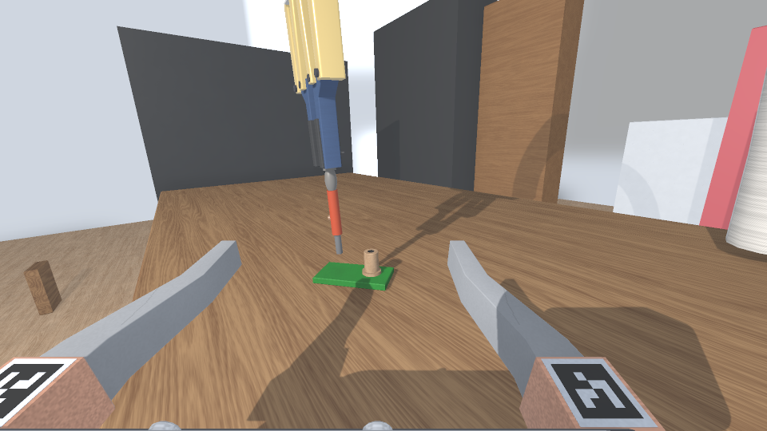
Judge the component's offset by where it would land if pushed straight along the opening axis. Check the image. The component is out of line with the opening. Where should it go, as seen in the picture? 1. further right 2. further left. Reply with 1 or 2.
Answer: 1
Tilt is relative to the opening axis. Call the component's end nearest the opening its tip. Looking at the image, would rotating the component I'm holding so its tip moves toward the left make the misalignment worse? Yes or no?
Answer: No
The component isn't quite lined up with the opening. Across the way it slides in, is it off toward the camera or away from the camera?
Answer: toward
